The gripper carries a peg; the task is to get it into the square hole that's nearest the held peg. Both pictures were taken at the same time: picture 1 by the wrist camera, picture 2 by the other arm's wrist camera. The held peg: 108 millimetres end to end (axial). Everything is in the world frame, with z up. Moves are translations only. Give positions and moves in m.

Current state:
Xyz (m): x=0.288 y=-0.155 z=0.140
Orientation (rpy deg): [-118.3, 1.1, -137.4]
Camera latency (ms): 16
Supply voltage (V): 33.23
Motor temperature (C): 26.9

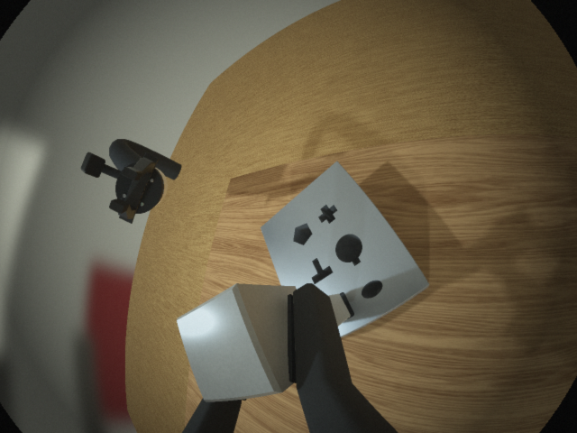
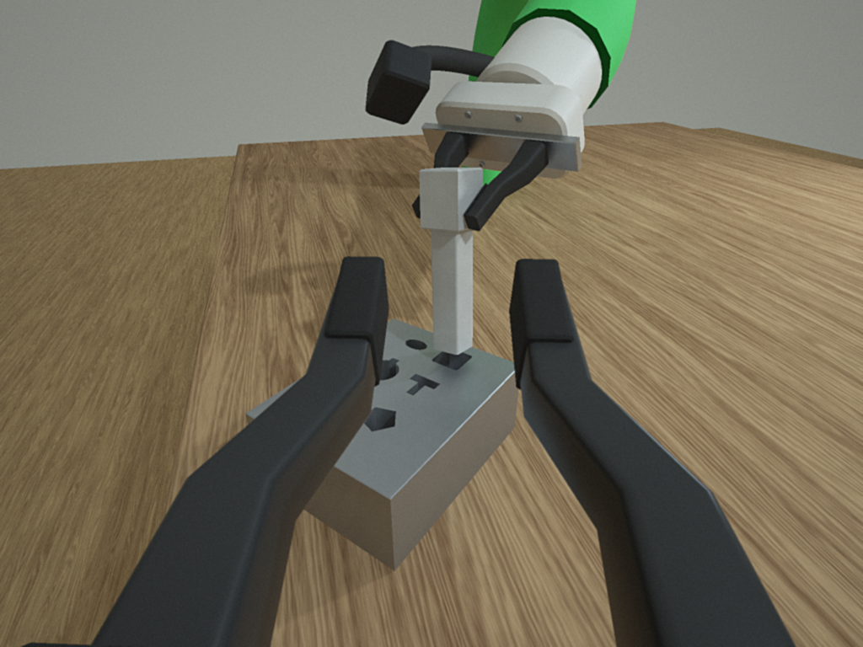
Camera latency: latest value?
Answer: 16 ms
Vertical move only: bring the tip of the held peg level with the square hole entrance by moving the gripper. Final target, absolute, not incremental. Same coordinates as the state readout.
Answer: x=0.288 y=-0.155 z=0.132
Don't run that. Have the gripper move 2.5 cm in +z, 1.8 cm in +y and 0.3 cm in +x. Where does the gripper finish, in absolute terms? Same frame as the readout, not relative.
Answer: x=0.291 y=-0.137 z=0.165
